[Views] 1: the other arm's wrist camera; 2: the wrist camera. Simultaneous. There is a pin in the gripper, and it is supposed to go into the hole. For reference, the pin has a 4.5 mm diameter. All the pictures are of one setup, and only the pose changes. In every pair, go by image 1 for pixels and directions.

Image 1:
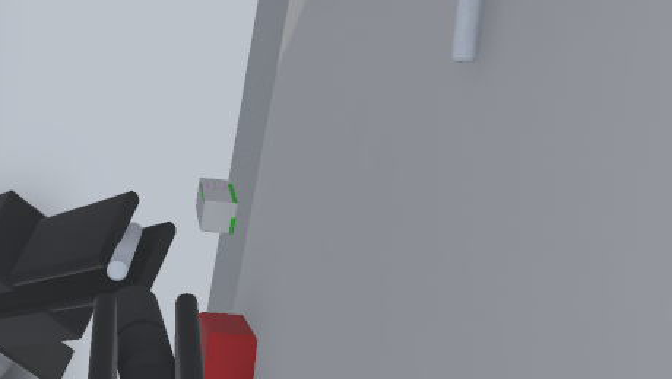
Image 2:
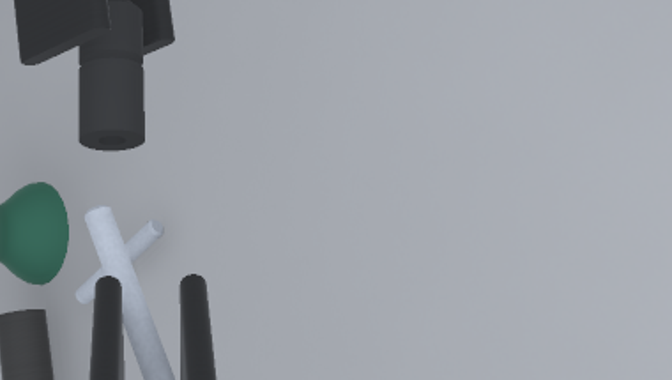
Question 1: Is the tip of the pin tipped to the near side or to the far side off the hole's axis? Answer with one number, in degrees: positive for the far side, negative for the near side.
-16

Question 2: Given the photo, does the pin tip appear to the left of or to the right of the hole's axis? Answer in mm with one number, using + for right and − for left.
-1.4
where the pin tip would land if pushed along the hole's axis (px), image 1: (123, 300)

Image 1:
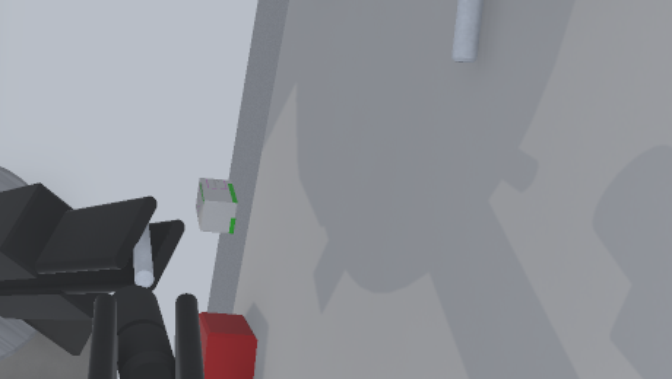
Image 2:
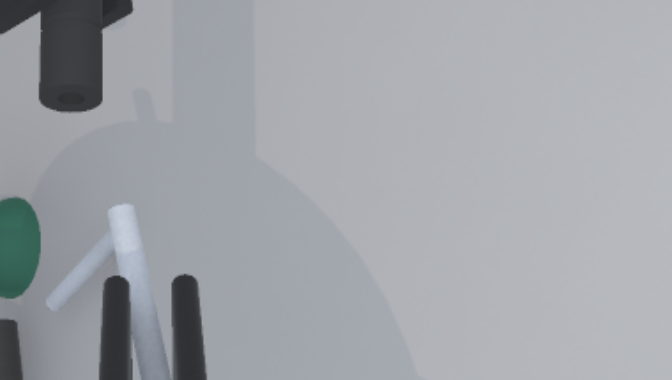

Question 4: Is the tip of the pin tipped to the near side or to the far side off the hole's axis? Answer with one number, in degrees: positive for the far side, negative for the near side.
-9

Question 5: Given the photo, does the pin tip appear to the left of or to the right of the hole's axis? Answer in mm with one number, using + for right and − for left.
4.0
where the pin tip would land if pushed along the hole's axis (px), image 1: (158, 329)

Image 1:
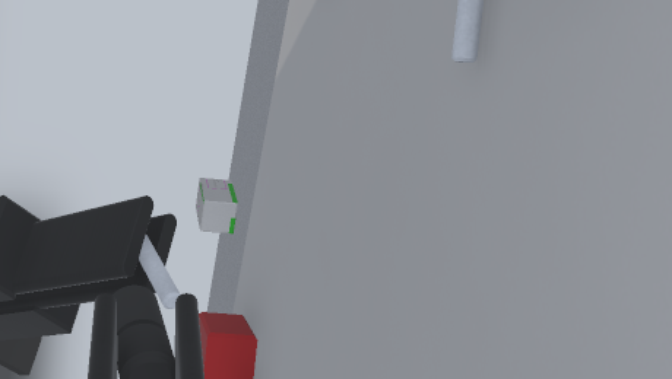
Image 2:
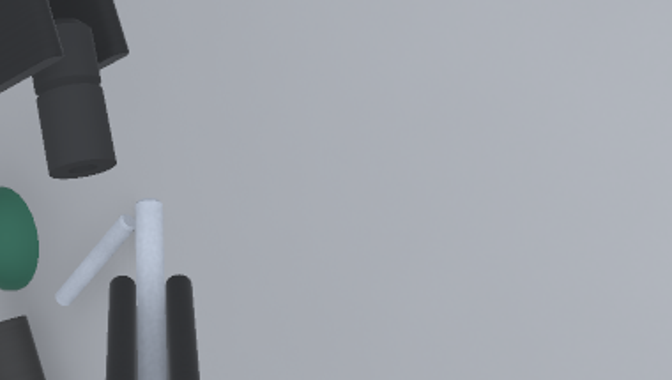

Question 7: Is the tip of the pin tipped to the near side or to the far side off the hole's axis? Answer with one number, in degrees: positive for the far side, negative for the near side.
7

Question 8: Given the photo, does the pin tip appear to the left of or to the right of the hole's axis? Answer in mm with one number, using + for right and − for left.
8.6
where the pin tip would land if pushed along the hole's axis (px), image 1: (178, 317)

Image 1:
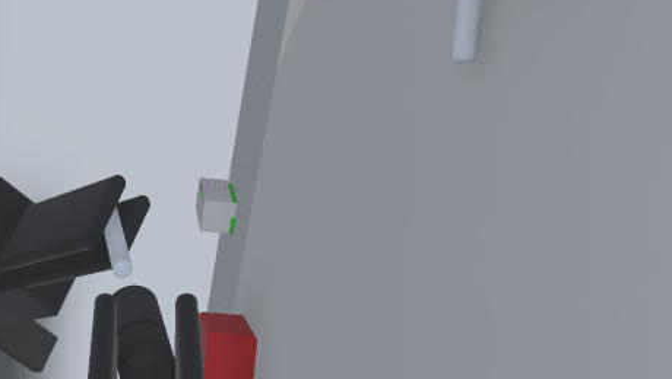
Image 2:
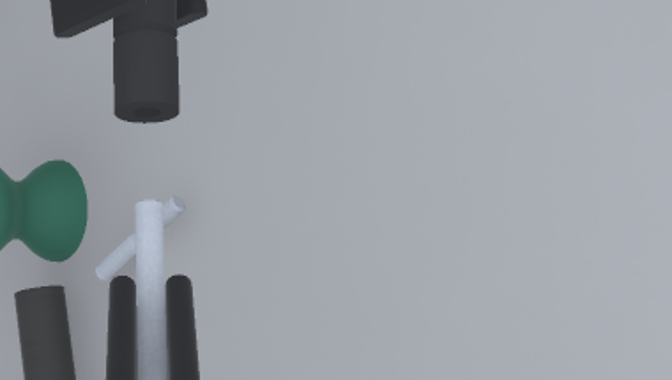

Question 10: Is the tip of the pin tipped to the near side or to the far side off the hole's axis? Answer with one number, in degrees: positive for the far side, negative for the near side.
0

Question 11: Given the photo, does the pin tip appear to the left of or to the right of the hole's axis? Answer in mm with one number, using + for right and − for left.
0.0
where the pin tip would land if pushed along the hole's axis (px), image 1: (132, 307)

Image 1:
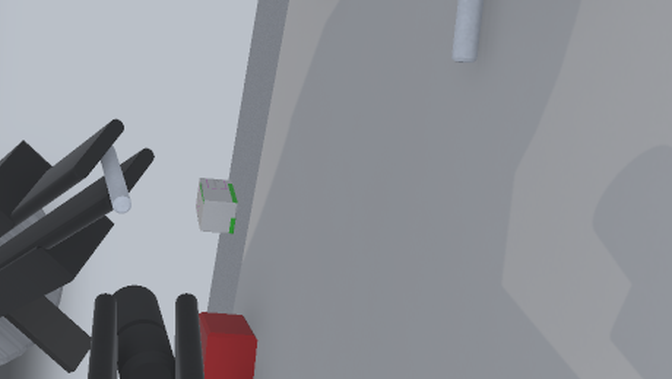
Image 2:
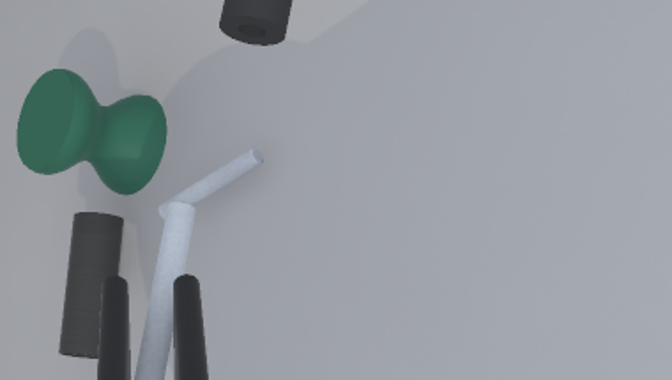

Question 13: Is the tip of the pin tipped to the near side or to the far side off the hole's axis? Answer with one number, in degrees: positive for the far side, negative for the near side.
-2

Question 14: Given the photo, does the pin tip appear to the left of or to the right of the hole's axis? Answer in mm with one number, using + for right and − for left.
3.5
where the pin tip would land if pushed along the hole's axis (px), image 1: (140, 269)
